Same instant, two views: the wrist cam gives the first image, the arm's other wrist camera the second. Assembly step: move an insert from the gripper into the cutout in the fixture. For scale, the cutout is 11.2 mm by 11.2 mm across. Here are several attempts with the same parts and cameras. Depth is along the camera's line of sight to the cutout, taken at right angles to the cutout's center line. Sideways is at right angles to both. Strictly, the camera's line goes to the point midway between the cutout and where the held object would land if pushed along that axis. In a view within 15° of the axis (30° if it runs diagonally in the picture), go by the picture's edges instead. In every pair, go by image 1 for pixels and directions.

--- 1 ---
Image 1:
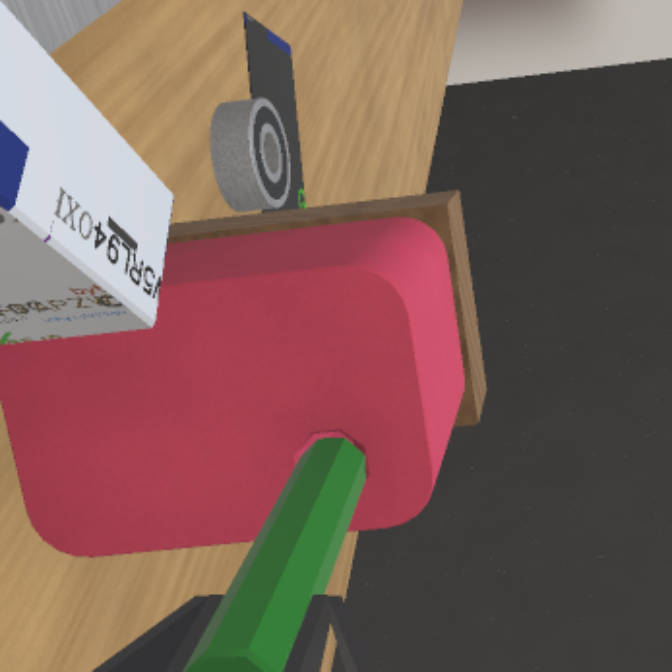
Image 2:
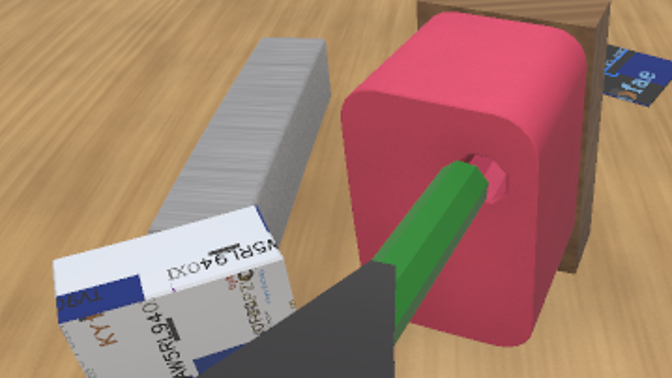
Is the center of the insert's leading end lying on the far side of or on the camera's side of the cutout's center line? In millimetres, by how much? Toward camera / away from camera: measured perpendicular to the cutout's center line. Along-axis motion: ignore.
Camera's side, 2.6 mm
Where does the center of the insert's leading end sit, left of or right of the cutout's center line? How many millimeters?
Right, 0.5 mm
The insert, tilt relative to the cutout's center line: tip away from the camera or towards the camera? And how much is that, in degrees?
Away, 2 deg
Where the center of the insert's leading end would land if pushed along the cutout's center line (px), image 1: [341, 453]

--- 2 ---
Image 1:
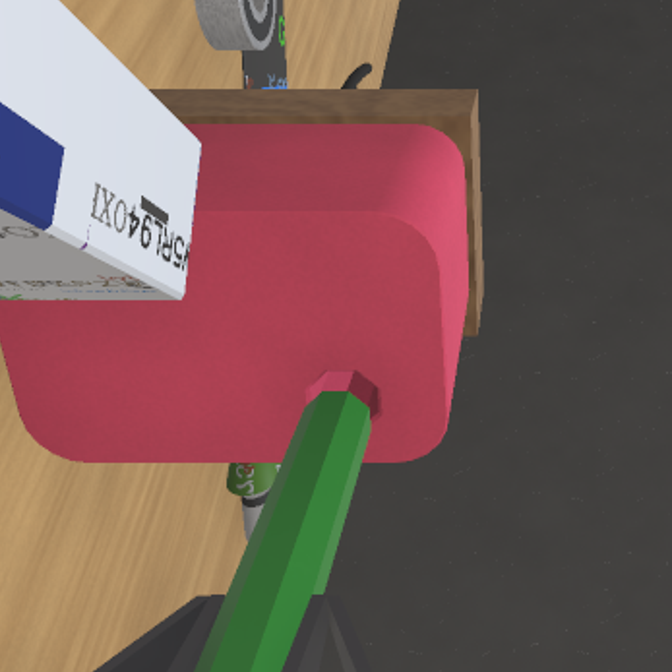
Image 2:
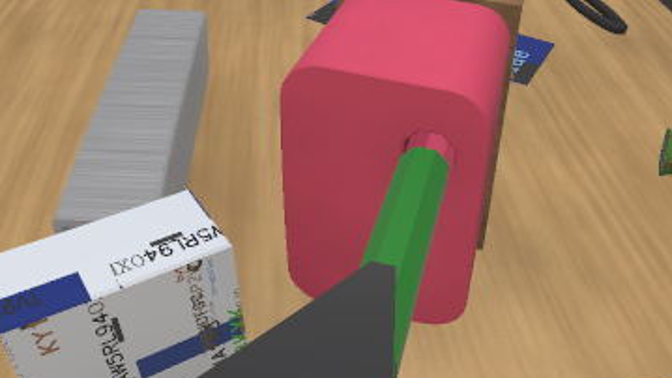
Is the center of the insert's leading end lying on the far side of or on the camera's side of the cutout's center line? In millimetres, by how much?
0.0 mm
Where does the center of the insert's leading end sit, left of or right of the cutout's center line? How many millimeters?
0.0 mm
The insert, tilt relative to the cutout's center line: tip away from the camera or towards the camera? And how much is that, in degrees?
0 deg
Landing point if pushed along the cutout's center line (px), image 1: [343, 402]
